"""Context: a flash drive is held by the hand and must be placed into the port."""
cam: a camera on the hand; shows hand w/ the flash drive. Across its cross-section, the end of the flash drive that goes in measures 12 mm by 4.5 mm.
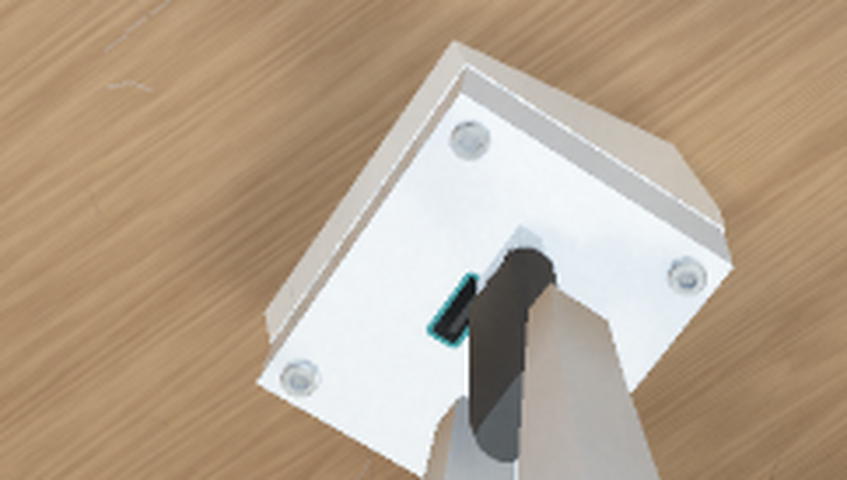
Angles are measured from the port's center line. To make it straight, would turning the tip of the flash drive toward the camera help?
Yes
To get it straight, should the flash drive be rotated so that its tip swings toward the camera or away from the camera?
Toward the camera
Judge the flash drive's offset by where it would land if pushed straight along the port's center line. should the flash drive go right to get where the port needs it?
no
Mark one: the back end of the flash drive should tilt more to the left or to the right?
left
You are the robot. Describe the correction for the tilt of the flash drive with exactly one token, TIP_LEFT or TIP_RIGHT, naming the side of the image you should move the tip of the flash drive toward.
TIP_RIGHT
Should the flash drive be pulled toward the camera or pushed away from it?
pushed
